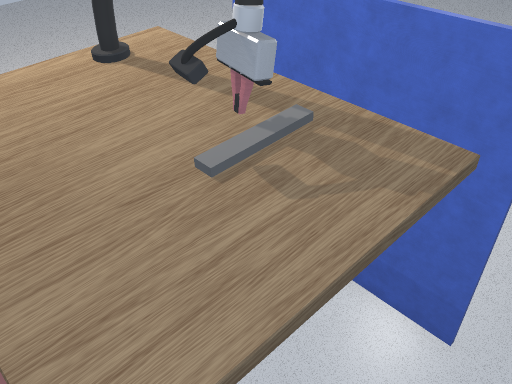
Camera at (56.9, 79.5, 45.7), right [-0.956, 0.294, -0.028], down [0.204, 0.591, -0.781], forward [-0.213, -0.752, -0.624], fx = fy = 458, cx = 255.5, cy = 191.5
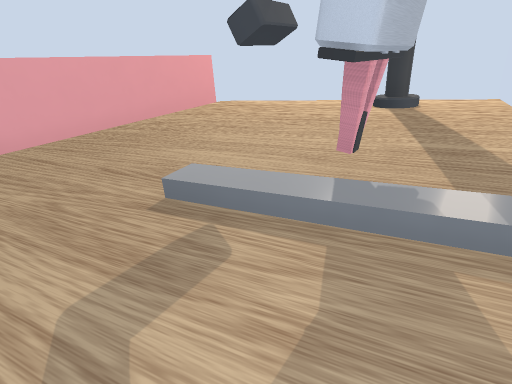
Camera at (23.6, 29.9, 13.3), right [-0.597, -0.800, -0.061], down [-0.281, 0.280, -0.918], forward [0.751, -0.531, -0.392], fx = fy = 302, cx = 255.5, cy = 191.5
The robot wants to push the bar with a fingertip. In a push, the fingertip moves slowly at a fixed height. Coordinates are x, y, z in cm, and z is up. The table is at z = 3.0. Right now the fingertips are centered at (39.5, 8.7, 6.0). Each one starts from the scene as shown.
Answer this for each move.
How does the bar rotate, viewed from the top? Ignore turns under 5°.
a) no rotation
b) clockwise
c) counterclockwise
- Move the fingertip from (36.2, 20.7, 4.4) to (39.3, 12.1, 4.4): b
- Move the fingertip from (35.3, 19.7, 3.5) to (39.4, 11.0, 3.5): c
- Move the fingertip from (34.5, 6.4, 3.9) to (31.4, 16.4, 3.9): b
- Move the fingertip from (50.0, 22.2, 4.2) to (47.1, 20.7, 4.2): a
